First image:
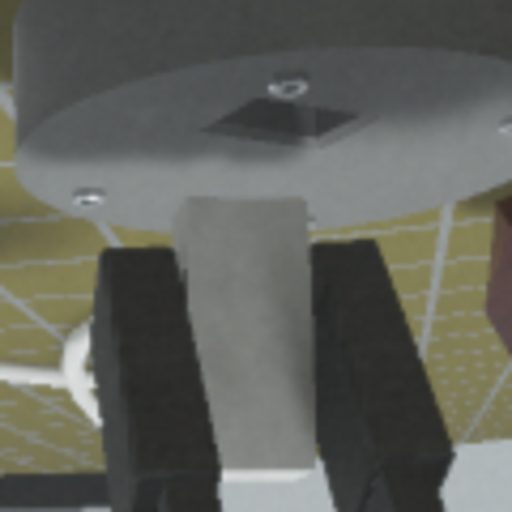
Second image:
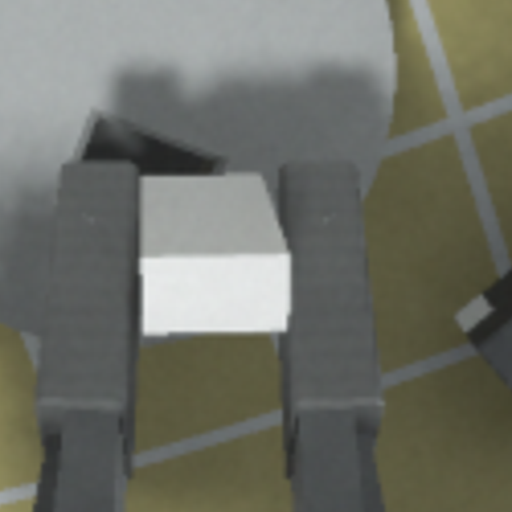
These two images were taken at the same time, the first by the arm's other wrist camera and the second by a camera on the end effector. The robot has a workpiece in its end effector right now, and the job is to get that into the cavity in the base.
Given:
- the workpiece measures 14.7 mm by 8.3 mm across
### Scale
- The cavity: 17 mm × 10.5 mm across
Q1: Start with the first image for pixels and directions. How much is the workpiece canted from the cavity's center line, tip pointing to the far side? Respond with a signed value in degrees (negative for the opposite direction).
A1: 1.1
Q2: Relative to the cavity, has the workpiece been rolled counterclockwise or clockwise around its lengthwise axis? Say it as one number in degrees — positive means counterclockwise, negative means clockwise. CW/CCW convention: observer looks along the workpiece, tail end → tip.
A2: 21.7
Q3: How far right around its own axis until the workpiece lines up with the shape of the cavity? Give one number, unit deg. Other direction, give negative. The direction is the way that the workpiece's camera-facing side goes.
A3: 21.7
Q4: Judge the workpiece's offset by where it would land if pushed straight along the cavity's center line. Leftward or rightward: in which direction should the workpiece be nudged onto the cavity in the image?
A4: Rightward
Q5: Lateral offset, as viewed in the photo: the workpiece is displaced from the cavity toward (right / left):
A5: Left
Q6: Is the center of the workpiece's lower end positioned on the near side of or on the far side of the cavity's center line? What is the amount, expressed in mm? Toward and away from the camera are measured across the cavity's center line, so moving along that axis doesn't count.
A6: Near side, 3.1 mm
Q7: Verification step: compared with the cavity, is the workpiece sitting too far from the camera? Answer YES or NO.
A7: NO
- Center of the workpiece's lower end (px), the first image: [239, 208]
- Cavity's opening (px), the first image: [290, 125]
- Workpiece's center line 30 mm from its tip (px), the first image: [243, 459]
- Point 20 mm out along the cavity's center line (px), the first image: [302, 282]
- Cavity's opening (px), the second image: [142, 176]
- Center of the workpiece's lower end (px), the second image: [201, 206]
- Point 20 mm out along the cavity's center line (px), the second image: [137, 218]
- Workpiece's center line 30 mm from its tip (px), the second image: [215, 288]
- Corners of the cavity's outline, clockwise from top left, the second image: [97, 117], [216, 163], [187, 234], [68, 188]
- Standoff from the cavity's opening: 11.0 mm
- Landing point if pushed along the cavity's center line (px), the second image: [200, 184]
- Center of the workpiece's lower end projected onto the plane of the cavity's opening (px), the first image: [233, 121]
